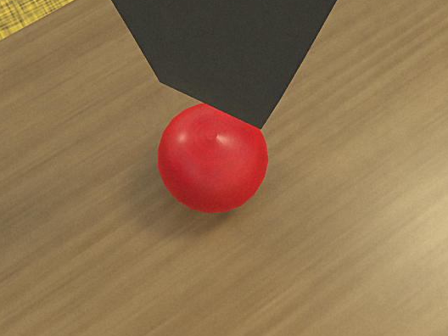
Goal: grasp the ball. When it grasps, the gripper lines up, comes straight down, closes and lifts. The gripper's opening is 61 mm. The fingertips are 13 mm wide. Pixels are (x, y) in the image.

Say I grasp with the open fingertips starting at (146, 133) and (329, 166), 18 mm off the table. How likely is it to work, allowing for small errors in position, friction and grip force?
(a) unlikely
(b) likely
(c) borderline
b
